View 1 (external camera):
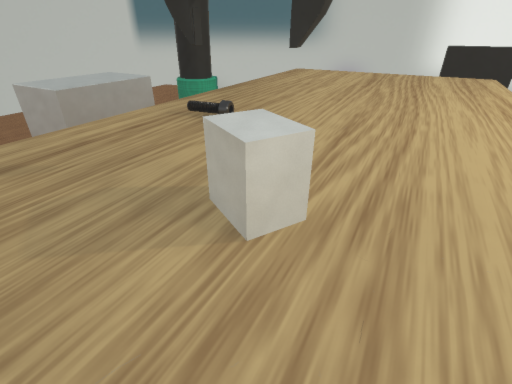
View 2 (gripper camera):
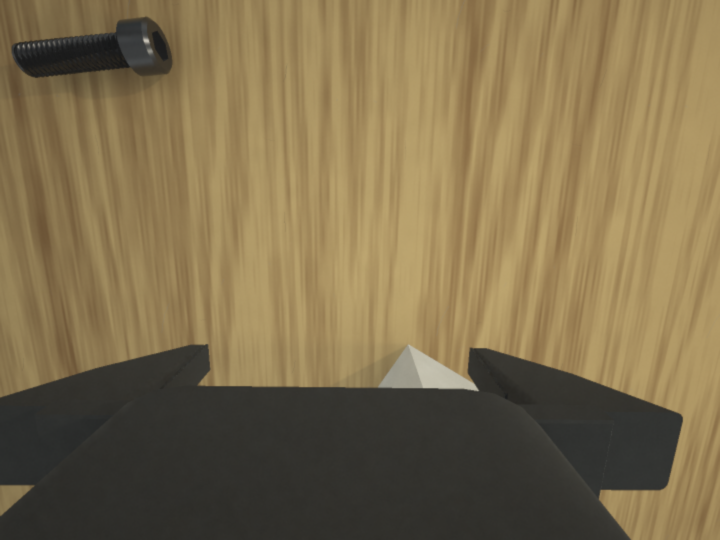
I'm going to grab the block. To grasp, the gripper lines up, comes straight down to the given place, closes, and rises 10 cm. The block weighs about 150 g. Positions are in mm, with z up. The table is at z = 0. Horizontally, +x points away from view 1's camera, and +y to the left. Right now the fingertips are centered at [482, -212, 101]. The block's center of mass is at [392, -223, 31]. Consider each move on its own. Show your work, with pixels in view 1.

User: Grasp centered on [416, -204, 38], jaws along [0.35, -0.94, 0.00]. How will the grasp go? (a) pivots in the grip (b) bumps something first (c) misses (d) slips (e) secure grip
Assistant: Open fingertips: [165, 154] and [282, 140]
Their height above the table: 38 mm
Way in: clear.
The fingers overlap it by 25 mm from their tips.
They meet a corner or a slope.
That's too steep for friction to hold.
Answer: d

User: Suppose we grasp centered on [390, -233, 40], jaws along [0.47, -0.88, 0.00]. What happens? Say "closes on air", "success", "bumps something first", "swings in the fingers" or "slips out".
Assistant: Open fingertips: [204, 171] and [323, 147]
Their height above the table: 40 mm
Way in: clear.
The fingers overlap it by 23 mm from their tips.
Width at the pads: 46 mm
Once gripped, the pads press on it head-on.
Weight: about 150 g
Center of mass: [255, 168], 6 mm horizontally from the middle of where it's gripped
The pads can hold that.
Answer: success

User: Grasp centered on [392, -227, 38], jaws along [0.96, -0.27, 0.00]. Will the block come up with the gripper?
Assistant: Open fingertips: [238, 189] and [274, 138]
Their height above the table: 38 mm
Way in: clear.
The fingers overlap it by 24 mm from their tips.
Width at the pads: 70 mm
Once gripped, the pads press on it about 10° from head-on.
Weight: about 150 g
Center of mass: [255, 168], 5 mm horizontally from the middle of where it's gripped
The pads can hold that.
Answer: Yes
